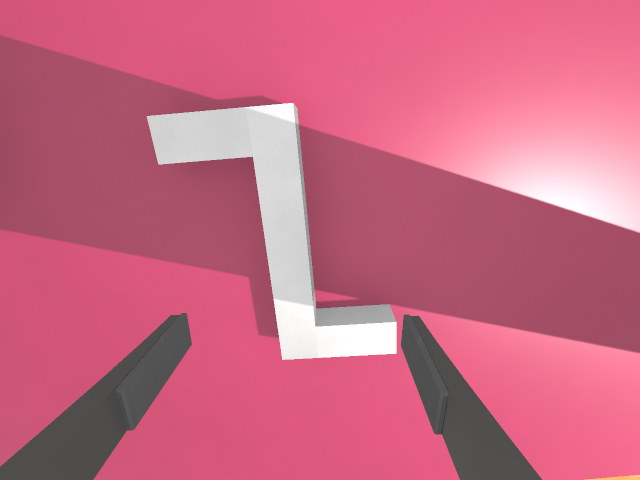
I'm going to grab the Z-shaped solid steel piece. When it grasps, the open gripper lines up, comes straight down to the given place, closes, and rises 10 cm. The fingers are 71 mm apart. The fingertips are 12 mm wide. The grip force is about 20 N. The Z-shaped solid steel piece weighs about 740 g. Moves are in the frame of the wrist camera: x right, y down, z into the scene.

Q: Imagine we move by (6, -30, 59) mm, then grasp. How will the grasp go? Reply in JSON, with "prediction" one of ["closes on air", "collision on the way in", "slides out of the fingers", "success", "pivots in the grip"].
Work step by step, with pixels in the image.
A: Open fingertips: (250, 239) and (382, 239)
Their height above the table: 12 mm
Way in: clear.
The fingers overlap it by 7 mm from their tips.
Width at the pads: 21 mm
Once gripped, the pads press on it head-on.
Weight: about 740 g
Center of mass: (289, 243), 3 mm horizontally from the middle of where it's gripped
The pads can hold that.
Answer: {"prediction": "success"}

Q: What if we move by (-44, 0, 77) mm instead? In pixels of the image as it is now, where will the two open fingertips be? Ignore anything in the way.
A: (175, 289) and (292, 290)

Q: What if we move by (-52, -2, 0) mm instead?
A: (36, 322) and (246, 323)
